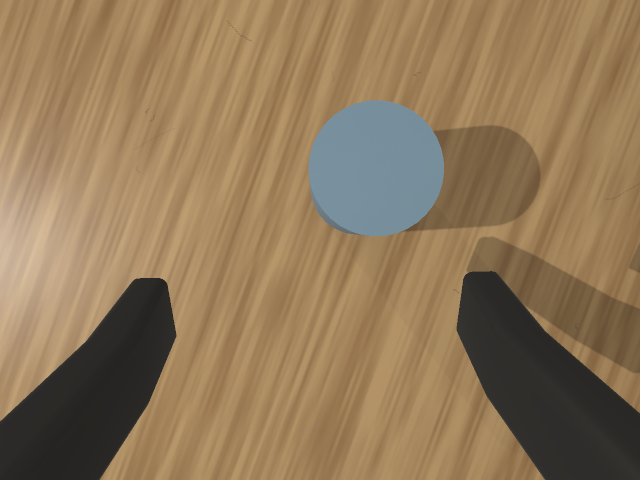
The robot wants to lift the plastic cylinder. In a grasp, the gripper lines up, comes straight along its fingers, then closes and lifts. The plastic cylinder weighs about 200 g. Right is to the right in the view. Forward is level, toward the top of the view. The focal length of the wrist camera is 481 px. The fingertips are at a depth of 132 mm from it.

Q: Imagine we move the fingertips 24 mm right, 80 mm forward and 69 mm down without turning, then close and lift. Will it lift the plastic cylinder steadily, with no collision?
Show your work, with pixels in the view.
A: Open fingertips: [277, 90] and [468, 87]
Their height above the table: 88 mm
Way in: clear.
The fingers overlap it by 3 mm from their tips.
They meet a corner or a slope.
That's too steep for friction to hold.
Answer: No.

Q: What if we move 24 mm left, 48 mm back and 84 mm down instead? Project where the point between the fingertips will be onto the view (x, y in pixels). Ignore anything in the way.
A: [262, 383]

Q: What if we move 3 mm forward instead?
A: [316, 296]
